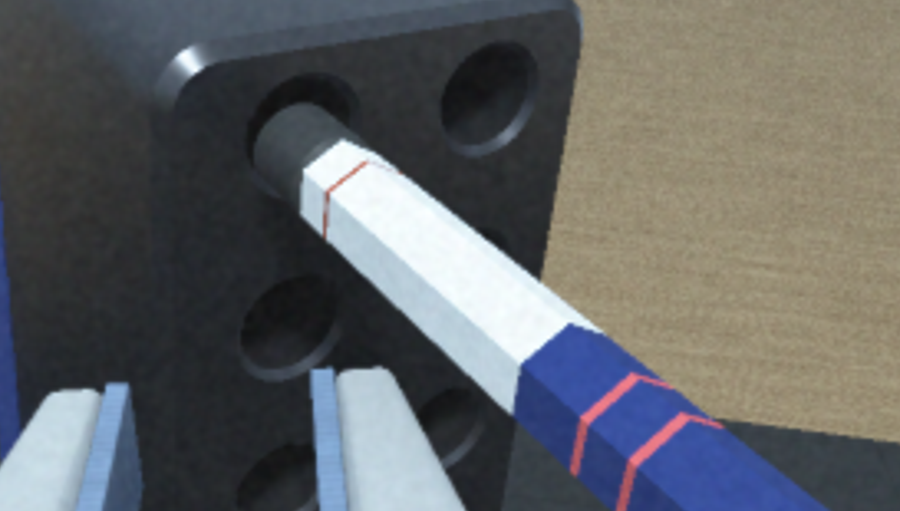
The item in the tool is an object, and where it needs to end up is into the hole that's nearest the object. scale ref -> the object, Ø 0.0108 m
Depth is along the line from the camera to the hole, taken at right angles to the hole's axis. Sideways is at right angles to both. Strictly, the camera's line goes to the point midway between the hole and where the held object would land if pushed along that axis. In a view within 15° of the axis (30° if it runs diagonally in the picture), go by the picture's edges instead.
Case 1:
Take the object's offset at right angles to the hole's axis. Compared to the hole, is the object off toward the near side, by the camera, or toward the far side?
Toward the near side, 4.0 mm.
